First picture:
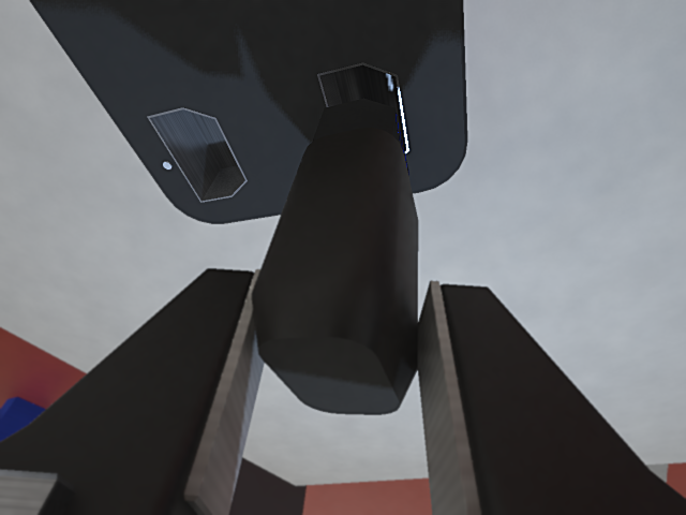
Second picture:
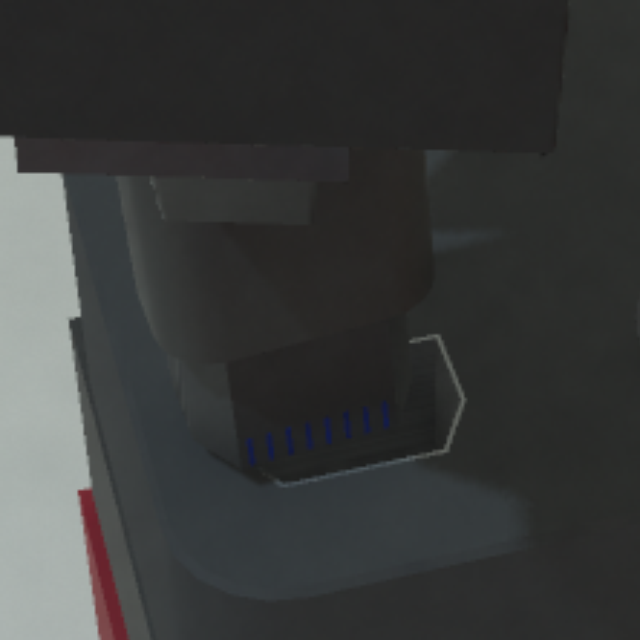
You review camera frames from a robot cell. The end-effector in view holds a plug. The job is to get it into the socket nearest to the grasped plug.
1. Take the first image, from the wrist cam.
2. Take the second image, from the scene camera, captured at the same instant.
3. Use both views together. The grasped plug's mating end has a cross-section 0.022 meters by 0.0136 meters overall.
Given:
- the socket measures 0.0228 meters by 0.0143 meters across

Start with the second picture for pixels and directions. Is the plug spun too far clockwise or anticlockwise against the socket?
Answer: anticlockwise

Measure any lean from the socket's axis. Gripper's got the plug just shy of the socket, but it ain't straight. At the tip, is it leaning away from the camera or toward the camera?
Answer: Toward

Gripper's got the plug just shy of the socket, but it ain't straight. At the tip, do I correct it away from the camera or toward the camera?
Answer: Away

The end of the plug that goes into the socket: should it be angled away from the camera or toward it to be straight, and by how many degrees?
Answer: Away from the camera, 3°

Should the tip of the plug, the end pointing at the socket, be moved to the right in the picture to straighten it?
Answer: No

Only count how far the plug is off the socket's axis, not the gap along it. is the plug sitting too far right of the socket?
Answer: no

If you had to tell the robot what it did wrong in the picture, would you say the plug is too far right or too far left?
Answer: I'd say it's too far left.

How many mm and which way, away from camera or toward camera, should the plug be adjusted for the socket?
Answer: 1.0 mm away from the camera.

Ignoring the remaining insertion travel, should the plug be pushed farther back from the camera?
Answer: Yes.

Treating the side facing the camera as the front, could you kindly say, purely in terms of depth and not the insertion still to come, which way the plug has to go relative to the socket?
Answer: Toward the back
